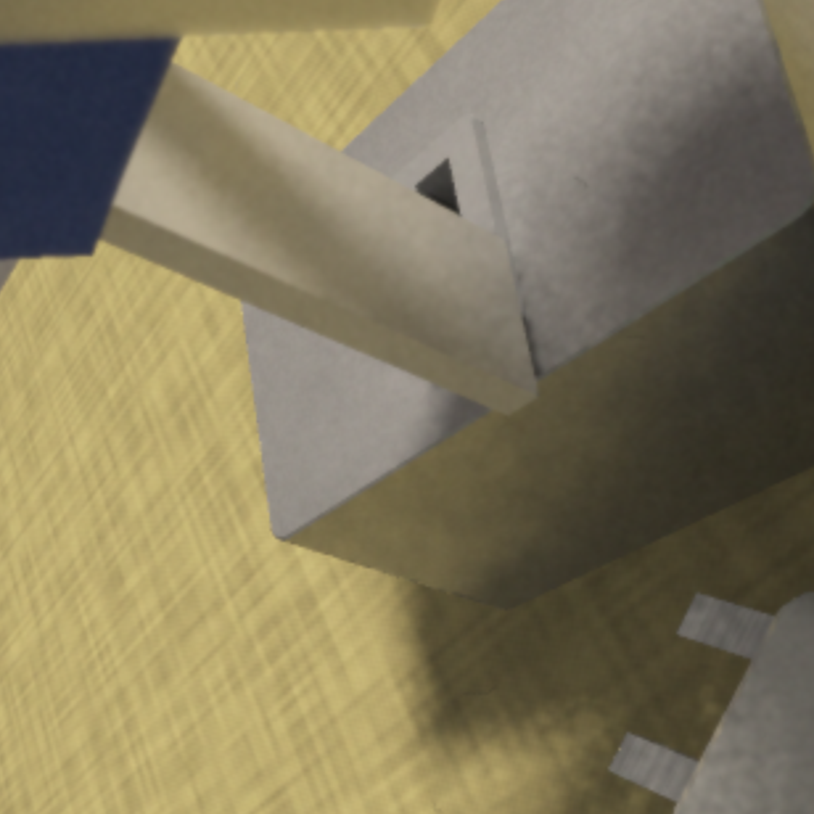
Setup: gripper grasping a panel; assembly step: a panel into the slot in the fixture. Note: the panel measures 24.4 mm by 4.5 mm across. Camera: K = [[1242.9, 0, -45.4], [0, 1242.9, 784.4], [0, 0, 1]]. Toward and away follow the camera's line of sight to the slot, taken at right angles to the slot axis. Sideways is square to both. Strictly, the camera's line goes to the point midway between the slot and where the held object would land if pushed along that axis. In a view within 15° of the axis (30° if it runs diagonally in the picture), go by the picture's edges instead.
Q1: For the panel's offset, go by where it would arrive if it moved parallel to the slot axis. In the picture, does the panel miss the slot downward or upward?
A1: It misses downward in the picture.
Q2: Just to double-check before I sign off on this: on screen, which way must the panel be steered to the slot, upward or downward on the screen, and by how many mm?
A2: Upward, 5.6 mm
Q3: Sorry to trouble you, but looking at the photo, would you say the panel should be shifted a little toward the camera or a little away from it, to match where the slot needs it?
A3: away
